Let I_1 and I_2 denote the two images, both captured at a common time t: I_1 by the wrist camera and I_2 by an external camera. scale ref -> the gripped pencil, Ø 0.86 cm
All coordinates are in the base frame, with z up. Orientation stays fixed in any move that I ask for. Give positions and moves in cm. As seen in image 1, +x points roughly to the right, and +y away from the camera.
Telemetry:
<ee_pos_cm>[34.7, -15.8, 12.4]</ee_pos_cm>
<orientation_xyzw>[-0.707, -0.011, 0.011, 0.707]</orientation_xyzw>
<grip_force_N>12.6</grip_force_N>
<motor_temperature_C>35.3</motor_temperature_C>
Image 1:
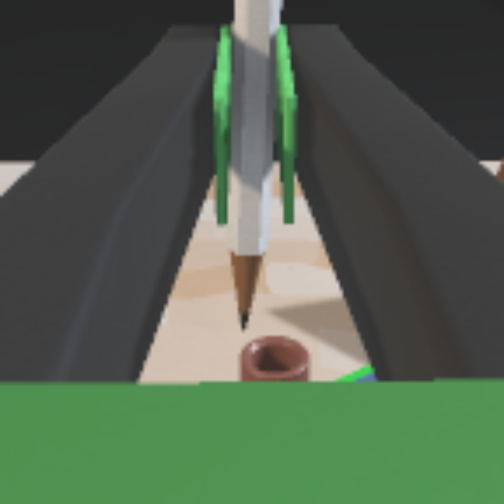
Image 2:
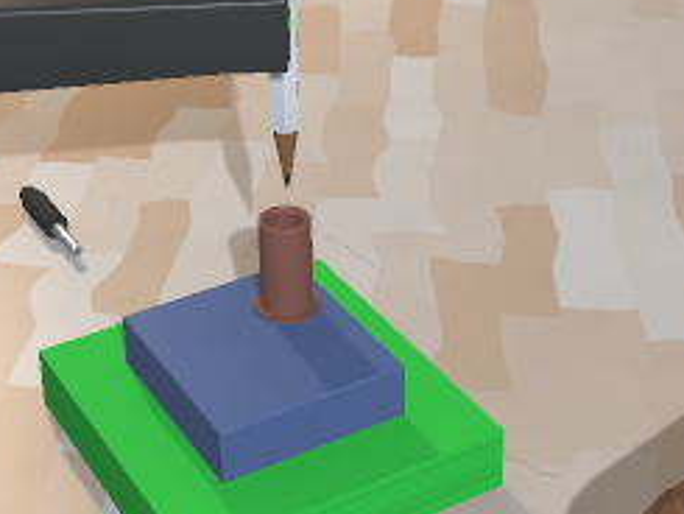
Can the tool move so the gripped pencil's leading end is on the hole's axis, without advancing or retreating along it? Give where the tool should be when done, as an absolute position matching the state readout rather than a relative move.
[35.4, -15.8, 12.4]
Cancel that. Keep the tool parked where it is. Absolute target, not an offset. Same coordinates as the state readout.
[34.7, -15.8, 12.4]
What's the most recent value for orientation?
[-0.707, -0.011, 0.011, 0.707]
